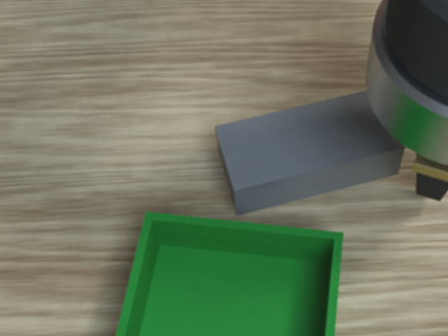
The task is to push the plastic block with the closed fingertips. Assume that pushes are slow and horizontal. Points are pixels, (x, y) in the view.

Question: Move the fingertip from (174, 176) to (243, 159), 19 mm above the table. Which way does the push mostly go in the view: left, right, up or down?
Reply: right

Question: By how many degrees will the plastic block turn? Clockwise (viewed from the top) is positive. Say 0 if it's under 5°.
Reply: 0
